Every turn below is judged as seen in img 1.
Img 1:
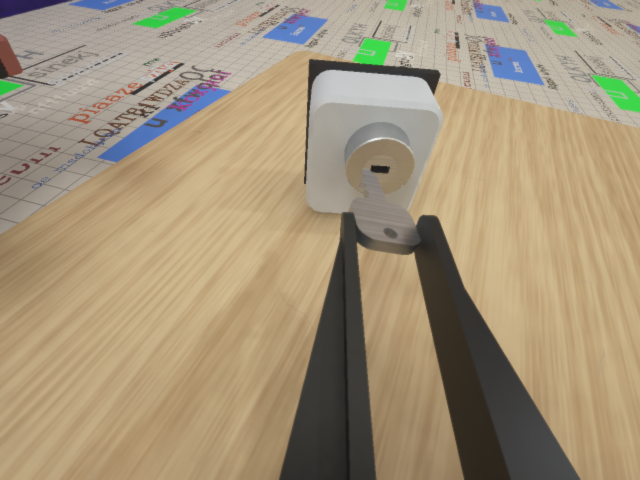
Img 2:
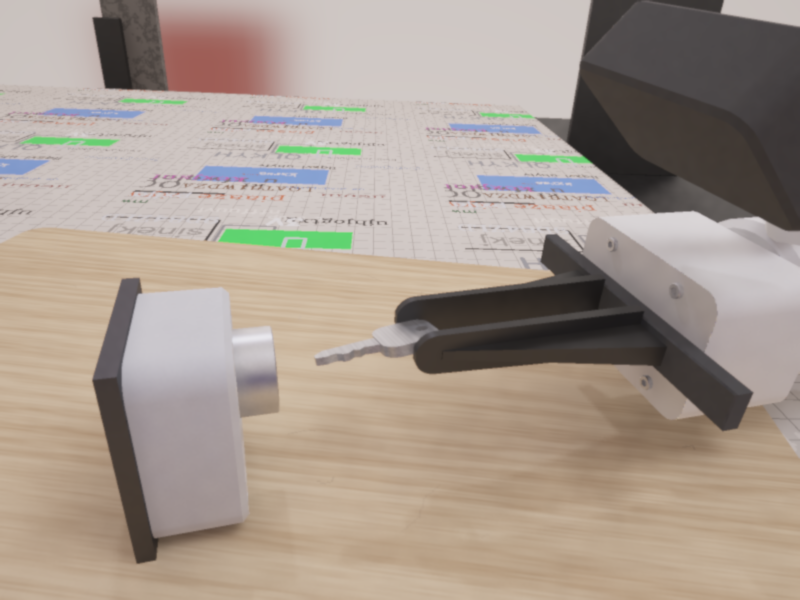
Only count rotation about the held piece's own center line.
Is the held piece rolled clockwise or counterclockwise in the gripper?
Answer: Clockwise
